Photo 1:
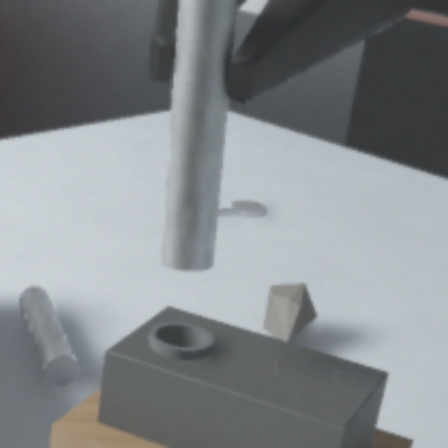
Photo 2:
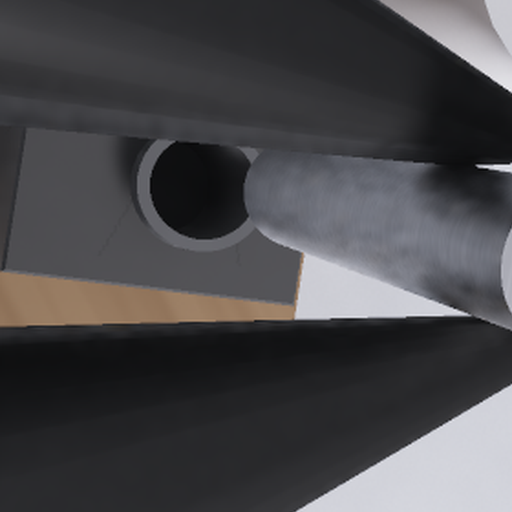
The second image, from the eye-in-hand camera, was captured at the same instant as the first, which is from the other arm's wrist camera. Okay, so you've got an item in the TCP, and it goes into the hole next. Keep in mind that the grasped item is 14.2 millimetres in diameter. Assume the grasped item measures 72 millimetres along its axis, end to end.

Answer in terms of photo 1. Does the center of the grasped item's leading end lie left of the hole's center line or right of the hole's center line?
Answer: left
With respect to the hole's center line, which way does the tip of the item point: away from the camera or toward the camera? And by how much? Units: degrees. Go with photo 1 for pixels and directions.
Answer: toward, 4 deg
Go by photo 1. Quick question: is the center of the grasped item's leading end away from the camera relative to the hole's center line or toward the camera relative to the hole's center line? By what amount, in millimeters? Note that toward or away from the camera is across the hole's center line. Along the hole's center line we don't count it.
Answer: toward, 4 mm
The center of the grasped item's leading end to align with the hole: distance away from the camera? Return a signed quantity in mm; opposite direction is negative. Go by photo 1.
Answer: +4
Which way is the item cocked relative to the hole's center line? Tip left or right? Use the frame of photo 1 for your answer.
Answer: right
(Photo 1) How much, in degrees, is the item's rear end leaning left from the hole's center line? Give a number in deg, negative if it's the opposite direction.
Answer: +3
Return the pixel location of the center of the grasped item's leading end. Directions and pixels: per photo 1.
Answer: (187, 263)
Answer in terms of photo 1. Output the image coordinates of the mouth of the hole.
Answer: (181, 335)
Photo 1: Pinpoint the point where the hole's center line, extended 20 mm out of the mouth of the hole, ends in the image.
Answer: (190, 270)
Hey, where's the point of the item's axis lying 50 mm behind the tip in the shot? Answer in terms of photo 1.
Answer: (202, 72)
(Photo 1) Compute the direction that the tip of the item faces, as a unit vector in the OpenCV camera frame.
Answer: [-0.03, 0.92, 0.40]
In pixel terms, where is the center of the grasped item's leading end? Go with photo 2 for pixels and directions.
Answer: (299, 192)
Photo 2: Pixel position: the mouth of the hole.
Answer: (204, 187)
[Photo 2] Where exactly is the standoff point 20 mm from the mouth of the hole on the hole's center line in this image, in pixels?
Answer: (255, 190)
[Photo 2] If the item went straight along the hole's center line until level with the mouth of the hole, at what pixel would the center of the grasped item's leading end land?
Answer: (236, 188)
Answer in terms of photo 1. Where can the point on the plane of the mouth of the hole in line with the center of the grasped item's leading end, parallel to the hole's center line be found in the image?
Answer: (176, 341)
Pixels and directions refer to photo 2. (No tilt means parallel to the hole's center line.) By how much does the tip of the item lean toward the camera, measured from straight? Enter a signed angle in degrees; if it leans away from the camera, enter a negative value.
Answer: -3°
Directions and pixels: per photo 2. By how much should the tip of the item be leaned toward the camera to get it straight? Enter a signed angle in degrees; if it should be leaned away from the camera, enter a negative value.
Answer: 3°
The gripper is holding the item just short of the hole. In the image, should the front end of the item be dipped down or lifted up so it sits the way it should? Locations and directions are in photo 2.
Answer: down
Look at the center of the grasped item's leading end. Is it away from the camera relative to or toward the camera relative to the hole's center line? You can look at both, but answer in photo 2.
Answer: away
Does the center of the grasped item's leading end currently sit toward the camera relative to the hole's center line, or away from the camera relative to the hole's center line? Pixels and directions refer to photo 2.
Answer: away
